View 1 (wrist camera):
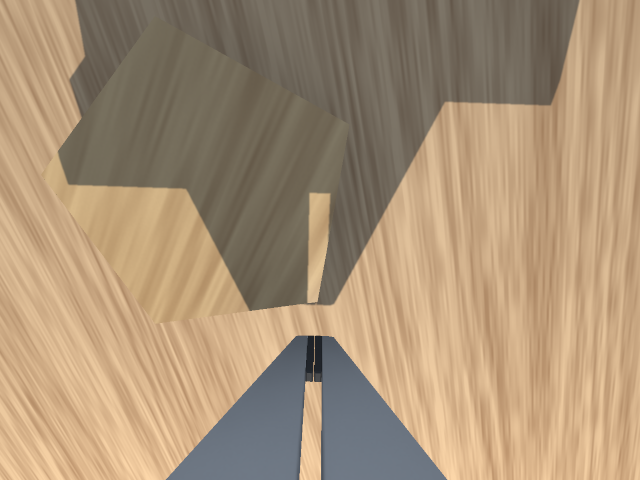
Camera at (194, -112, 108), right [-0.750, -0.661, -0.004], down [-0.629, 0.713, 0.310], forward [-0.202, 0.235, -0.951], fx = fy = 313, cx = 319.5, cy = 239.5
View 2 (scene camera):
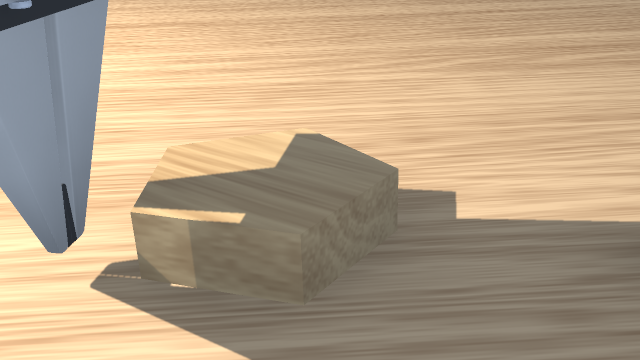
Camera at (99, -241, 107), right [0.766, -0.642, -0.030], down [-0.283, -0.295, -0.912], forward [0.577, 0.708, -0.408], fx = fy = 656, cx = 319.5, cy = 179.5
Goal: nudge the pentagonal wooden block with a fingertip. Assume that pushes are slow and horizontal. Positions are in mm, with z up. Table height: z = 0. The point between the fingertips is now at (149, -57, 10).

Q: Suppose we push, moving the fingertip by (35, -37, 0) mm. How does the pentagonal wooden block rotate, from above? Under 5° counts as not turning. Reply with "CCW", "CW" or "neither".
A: CCW

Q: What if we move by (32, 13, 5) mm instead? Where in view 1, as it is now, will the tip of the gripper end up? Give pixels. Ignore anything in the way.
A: (217, 320)
